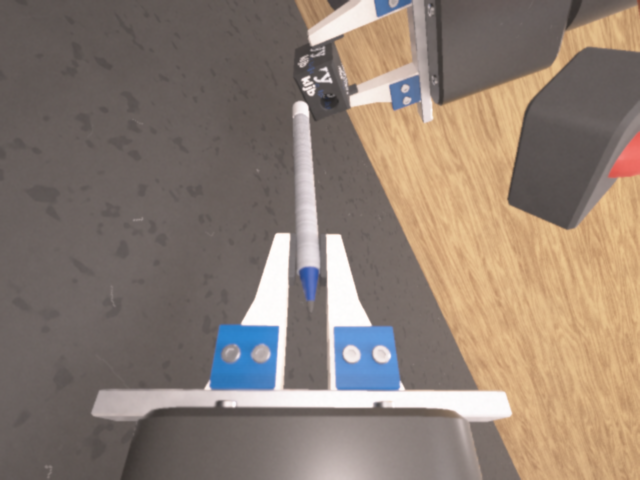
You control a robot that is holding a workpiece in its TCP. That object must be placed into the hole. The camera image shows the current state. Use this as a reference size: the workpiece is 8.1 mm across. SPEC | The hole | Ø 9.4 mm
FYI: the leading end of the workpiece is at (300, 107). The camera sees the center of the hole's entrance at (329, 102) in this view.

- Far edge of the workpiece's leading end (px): (300, 113)
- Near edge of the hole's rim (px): (329, 93)
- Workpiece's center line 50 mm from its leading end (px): (303, 172)
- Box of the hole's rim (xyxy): [320, 93, 337, 109]
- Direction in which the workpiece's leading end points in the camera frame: [-0.06, -0.80, 0.59]
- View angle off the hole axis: 31.9°
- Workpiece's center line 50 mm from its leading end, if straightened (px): (297, 175)
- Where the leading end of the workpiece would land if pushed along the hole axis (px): (300, 99)
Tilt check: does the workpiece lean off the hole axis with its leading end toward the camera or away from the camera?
Away
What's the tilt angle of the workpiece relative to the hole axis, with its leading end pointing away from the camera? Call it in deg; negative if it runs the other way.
1.8
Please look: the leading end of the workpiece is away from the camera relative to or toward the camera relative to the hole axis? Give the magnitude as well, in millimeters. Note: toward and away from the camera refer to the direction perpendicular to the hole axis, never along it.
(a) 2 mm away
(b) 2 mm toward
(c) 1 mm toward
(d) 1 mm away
b
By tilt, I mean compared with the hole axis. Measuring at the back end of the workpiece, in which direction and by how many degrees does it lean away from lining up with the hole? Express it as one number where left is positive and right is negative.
-3.3°
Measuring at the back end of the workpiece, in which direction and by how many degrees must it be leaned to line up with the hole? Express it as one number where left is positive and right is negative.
+3.3°
